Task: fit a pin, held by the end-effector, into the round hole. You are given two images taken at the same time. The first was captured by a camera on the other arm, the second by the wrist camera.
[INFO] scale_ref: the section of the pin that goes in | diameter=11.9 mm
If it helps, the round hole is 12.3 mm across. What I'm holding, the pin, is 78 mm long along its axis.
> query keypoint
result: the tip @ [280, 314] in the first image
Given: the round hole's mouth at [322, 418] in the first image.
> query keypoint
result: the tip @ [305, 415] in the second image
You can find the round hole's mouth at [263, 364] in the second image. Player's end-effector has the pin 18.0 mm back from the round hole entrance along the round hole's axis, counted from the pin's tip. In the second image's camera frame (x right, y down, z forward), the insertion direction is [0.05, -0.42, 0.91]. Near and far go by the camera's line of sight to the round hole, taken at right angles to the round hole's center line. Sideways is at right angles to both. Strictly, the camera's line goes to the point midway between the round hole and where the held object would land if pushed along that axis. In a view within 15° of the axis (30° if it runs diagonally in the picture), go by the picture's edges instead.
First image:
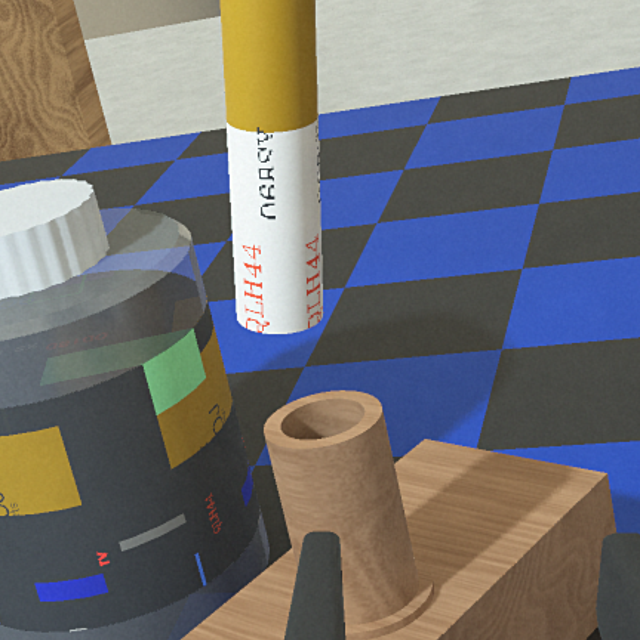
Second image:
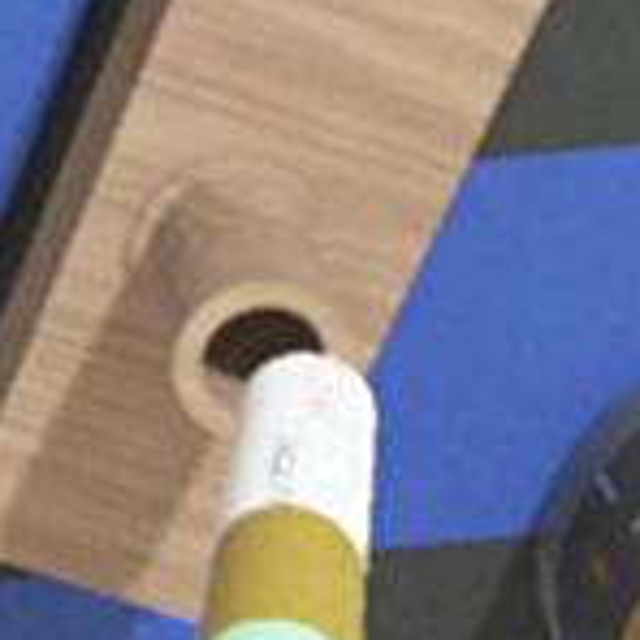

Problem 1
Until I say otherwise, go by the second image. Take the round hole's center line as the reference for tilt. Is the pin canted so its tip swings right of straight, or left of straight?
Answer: Right

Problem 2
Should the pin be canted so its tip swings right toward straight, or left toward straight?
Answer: Left
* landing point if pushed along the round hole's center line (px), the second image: [279, 335]
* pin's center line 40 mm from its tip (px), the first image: [268, 29]
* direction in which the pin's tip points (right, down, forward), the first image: [0.06, 0.90, 0.43]
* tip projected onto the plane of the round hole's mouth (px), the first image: [306, 429]
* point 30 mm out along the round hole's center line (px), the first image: [277, 224]

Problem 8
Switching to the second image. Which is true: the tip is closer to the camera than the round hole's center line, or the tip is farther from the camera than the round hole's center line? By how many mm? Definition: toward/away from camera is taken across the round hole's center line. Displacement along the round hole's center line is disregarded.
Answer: closer, 2 mm

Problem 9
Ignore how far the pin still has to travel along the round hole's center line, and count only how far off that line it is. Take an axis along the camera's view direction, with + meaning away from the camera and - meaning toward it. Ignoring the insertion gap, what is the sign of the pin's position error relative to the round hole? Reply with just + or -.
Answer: -
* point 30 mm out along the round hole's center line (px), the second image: [307, 508]

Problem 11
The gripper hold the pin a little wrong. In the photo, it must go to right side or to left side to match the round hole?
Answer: Left side

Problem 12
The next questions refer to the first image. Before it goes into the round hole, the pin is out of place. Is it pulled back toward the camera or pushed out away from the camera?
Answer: Pulled back

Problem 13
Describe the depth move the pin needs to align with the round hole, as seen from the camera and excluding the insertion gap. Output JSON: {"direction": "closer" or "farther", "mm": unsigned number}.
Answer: {"direction": "farther", "mm": 2}

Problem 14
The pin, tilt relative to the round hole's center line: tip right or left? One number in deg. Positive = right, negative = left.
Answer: -10

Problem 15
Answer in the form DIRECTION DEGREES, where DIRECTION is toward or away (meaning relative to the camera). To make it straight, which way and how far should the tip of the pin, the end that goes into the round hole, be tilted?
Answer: toward 4

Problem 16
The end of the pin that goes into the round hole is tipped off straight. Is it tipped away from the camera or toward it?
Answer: away
